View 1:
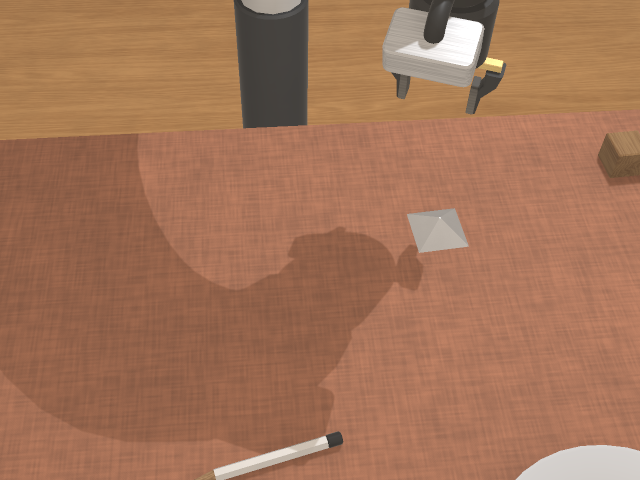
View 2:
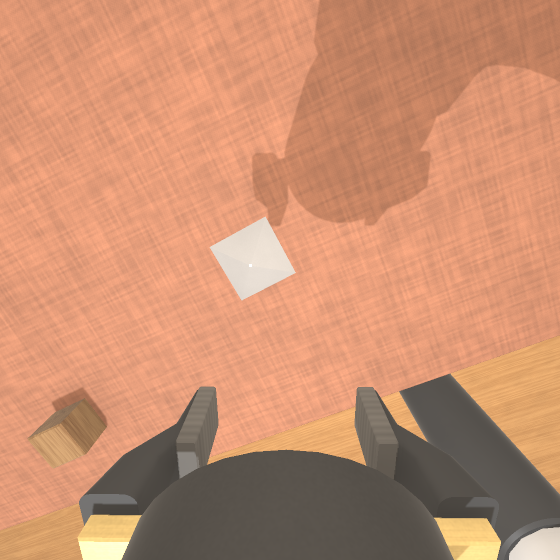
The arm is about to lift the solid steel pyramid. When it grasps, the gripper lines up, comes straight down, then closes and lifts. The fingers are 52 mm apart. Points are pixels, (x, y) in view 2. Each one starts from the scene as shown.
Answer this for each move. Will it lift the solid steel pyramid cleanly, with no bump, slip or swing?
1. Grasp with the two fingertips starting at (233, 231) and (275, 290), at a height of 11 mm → No
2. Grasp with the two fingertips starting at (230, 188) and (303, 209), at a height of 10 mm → No
